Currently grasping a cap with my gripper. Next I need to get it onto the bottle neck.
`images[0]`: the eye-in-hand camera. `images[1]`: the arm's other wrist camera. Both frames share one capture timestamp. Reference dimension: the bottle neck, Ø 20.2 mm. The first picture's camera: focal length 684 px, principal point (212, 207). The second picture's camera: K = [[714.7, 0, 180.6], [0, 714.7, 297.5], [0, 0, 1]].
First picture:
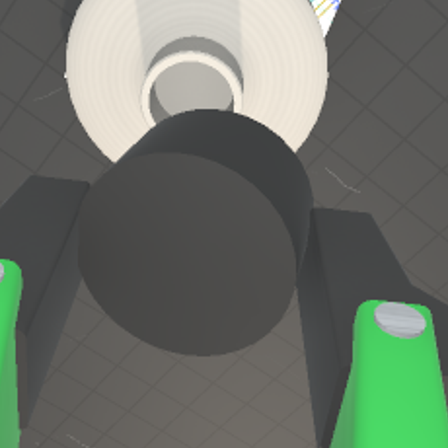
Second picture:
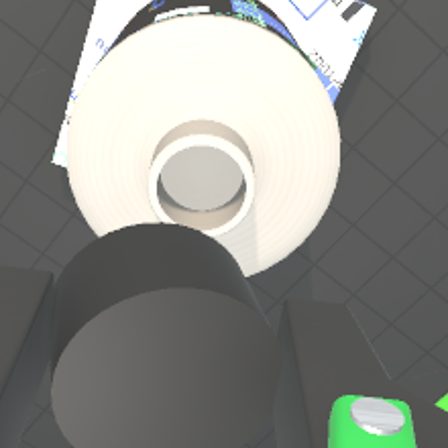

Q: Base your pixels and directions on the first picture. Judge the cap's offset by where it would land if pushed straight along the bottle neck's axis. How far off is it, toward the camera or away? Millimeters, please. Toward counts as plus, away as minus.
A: +2.3 mm
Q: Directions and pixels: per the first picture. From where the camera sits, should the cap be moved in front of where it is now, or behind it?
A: behind
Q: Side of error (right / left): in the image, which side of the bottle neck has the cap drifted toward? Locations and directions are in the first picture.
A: Right
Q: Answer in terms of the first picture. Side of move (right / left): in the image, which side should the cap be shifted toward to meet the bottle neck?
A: Left
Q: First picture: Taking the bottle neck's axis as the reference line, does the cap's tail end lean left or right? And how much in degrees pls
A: 13 degrees left
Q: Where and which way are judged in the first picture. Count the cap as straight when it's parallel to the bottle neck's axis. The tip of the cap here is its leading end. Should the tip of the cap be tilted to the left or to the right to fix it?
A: The tip should be tilted to the left.
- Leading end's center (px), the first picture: (215, 202)
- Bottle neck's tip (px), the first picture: (191, 103)
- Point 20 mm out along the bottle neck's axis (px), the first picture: (183, 144)
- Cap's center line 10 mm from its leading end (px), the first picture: (196, 236)
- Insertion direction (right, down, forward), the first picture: [0.04, -0.48, 0.88]
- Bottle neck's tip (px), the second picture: (201, 189)
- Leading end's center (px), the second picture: (150, 313)
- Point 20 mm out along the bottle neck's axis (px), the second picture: (199, 232)
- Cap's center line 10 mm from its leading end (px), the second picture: (161, 357)
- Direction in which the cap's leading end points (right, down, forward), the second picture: [-0.18, -0.51, 0.84]
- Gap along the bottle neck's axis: 4.34 cm
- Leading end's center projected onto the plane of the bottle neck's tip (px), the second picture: (167, 197)
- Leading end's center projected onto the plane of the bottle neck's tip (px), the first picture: (223, 95)
